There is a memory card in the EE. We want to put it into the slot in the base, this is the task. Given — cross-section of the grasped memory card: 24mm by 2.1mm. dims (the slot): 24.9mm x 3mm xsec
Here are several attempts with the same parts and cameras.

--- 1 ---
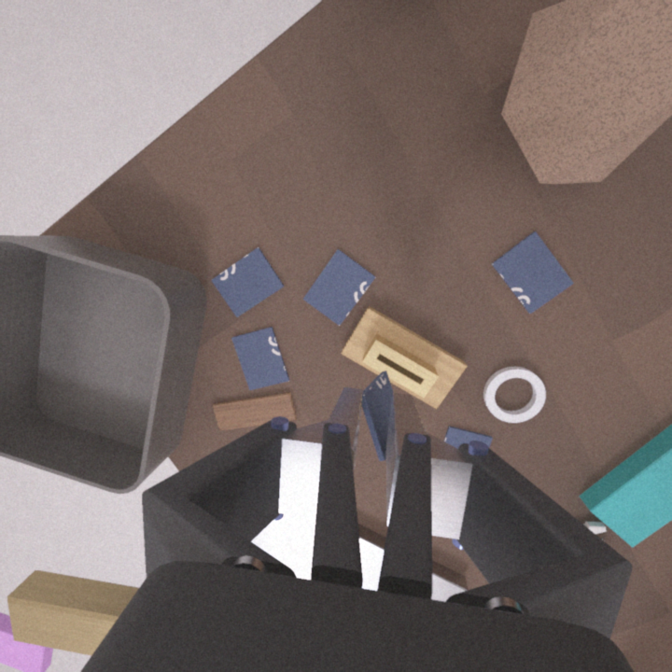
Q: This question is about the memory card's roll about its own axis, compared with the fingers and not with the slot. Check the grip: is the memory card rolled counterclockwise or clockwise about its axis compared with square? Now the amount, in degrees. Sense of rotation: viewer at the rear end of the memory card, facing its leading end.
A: Counterclockwise, 24 deg
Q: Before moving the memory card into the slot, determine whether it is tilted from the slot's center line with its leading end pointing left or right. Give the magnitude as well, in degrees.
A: Right, 14 deg
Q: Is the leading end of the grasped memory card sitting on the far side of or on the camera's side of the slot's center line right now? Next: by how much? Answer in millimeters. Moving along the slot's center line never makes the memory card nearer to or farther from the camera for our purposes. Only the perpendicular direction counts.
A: Far side, 2 mm
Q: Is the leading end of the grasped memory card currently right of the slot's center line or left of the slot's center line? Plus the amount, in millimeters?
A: Left, 4 mm
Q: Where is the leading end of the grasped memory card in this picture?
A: [392, 398]
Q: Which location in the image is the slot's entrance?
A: [400, 369]
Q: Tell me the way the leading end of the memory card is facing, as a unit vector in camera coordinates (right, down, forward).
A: [0.36, -0.18, 0.92]

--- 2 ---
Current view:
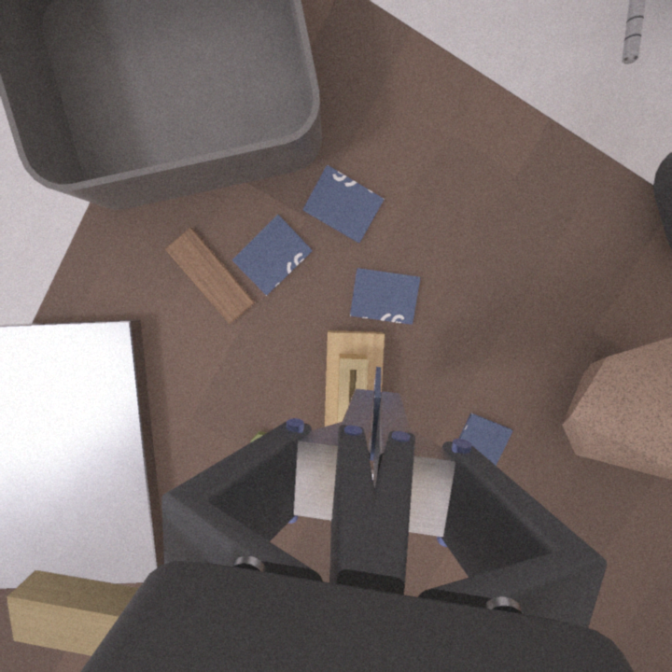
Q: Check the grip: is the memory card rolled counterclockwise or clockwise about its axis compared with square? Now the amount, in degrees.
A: 0 deg
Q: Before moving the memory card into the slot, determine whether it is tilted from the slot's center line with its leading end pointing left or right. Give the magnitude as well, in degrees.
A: Right, 9 deg
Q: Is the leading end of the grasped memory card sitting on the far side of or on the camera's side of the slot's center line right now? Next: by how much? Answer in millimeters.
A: Camera's side, 3 mm
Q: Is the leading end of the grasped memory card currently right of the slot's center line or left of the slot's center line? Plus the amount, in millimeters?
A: Right, 10 mm
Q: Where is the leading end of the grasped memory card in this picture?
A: [375, 393]
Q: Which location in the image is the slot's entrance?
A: [352, 396]
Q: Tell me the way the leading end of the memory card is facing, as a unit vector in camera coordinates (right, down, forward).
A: [0.12, -0.24, 0.96]

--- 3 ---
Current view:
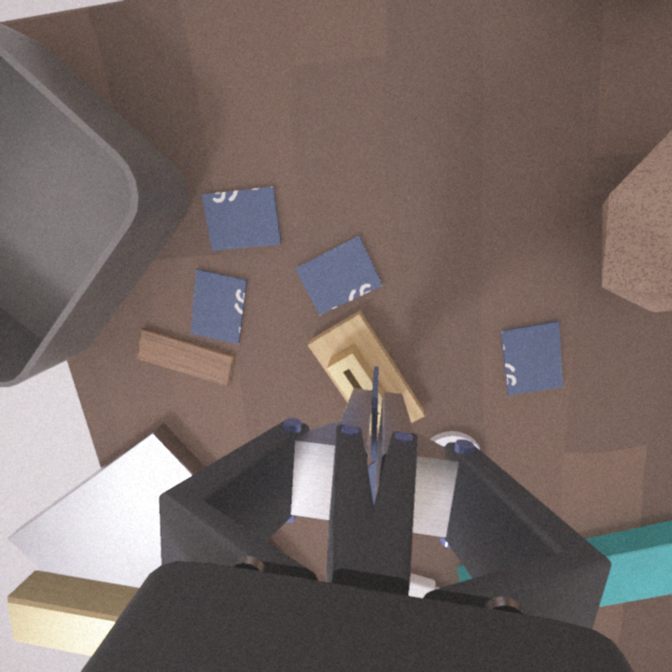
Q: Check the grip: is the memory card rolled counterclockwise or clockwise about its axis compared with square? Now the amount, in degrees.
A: Counterclockwise, 5 deg
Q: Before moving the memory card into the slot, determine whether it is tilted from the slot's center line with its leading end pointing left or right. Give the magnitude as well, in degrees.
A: Right, 1 deg
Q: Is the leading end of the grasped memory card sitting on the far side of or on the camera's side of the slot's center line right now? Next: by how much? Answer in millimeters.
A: Camera's side, 3 mm
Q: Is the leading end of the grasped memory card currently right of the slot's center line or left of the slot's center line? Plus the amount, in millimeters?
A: Right, 6 mm
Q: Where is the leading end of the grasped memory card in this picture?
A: [375, 393]
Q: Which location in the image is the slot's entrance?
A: [361, 393]
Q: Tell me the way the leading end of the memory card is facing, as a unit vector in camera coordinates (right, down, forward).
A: [0.12, -0.24, 0.96]

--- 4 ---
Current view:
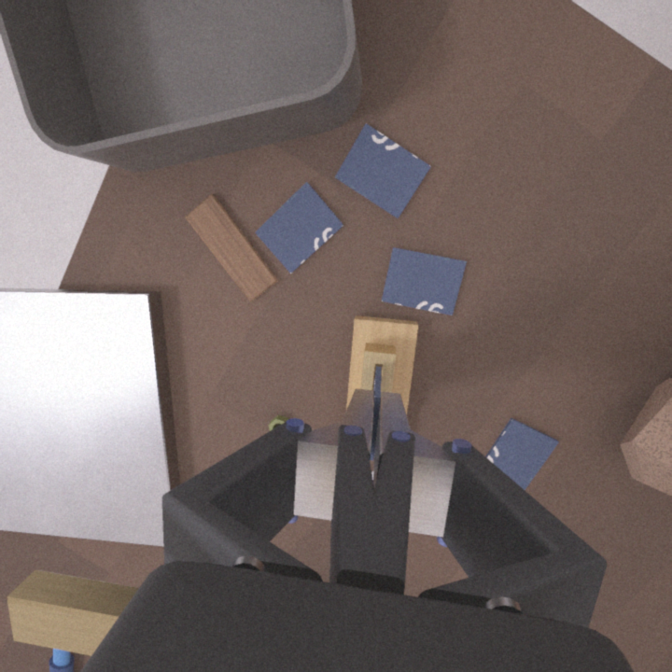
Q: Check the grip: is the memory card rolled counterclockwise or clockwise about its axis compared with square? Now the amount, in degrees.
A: 0 deg
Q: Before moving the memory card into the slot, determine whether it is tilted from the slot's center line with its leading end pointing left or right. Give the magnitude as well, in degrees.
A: 0 deg
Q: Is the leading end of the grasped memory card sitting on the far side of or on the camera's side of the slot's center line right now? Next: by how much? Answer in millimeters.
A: 0 mm
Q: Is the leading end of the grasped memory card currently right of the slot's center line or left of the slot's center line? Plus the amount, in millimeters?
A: 0 mm
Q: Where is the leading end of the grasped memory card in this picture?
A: [375, 393]
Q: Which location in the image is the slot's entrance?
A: [375, 392]
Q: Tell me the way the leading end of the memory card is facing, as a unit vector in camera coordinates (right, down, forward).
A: [0.12, -0.24, 0.96]

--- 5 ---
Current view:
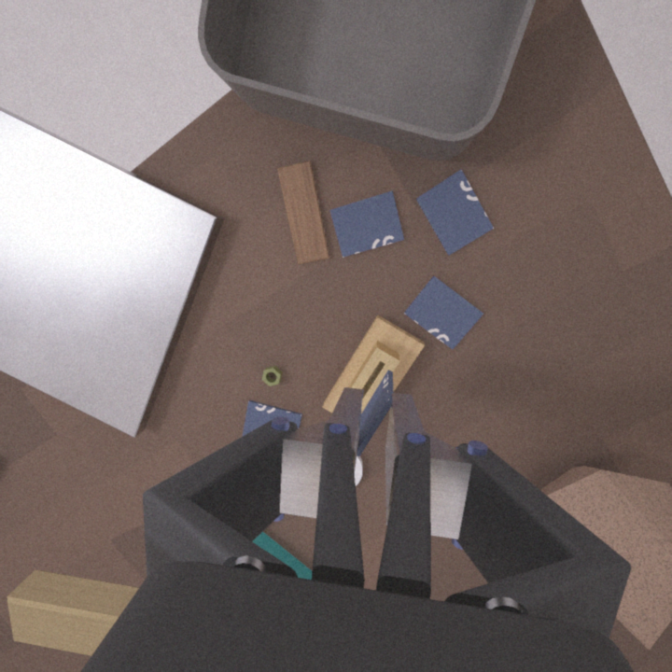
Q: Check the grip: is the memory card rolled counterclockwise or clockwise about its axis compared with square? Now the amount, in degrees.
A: Clockwise, 24 deg
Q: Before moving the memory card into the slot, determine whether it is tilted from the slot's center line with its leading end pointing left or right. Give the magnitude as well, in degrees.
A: 0 deg
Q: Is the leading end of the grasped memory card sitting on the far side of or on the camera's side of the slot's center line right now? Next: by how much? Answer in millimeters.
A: Camera's side, 6 mm
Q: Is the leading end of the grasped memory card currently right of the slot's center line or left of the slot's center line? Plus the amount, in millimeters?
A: Right, 3 mm
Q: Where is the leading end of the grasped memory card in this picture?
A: [376, 393]
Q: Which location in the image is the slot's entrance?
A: [369, 383]
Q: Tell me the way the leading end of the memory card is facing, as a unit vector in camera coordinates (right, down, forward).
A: [0.13, -0.23, 0.96]
